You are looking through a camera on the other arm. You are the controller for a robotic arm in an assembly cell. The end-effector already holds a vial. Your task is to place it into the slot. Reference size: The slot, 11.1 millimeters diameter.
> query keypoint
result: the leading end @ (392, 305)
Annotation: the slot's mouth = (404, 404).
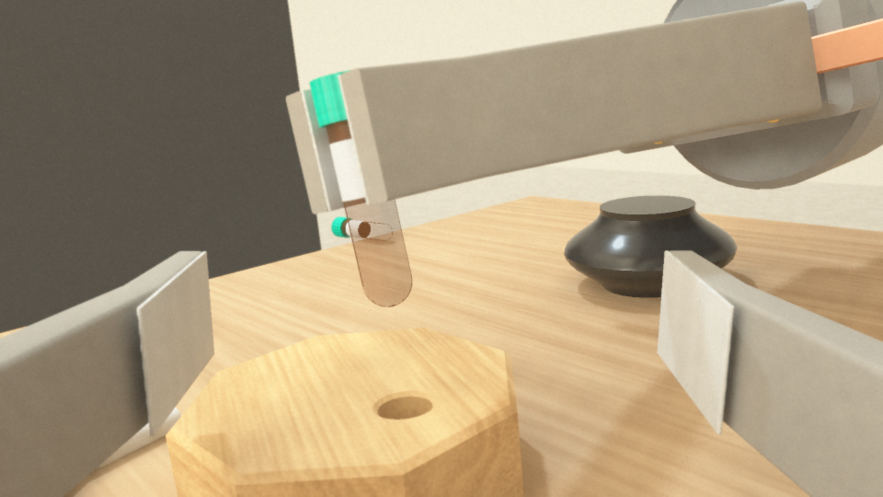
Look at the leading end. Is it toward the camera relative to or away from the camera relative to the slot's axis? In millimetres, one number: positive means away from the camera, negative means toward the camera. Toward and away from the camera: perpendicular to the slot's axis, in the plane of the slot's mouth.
-13
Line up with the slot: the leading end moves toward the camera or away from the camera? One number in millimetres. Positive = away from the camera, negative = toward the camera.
13
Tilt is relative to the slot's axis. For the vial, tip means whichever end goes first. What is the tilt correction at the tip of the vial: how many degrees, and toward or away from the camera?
8° away from the camera
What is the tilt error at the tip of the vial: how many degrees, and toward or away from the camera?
8° toward the camera
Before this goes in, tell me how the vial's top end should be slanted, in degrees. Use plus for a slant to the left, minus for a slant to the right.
-6°
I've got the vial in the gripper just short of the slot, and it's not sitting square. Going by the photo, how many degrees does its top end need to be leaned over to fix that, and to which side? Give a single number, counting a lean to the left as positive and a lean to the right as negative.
-6°
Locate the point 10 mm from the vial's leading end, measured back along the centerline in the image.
(380, 249)
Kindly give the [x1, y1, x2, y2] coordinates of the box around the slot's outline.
[377, 392, 432, 417]
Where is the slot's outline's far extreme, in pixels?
(403, 393)
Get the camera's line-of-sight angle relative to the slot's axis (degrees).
65
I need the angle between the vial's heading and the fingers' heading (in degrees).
90
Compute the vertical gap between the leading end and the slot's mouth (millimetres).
25
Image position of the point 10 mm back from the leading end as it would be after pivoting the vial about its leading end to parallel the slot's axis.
(386, 250)
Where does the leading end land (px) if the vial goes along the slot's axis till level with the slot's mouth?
(407, 436)
